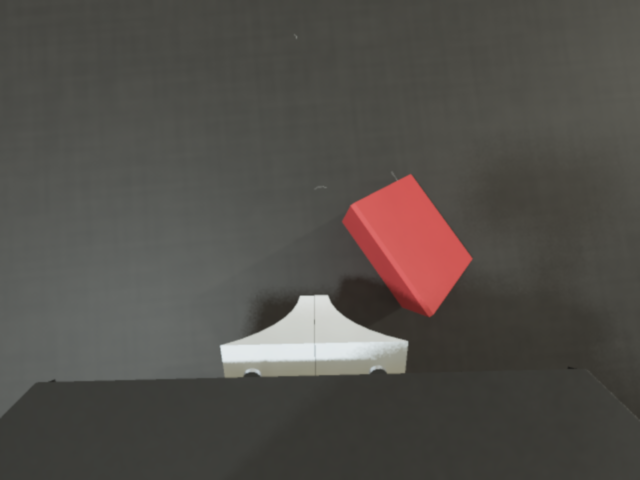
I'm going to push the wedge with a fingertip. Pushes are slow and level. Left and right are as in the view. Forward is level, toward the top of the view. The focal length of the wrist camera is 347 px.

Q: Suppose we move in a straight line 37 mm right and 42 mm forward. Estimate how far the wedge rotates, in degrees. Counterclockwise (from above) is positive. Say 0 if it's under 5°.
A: -27

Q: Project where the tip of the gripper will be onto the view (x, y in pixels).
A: (400, 211)

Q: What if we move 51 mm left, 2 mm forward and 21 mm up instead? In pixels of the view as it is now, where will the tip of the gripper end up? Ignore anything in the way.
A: (168, 311)

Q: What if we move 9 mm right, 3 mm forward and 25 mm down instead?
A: (332, 299)

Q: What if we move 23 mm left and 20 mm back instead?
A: (257, 361)

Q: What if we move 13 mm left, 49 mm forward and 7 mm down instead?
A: (285, 197)

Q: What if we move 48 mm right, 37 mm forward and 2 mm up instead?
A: (429, 222)

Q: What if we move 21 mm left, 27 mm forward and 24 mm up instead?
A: (255, 239)
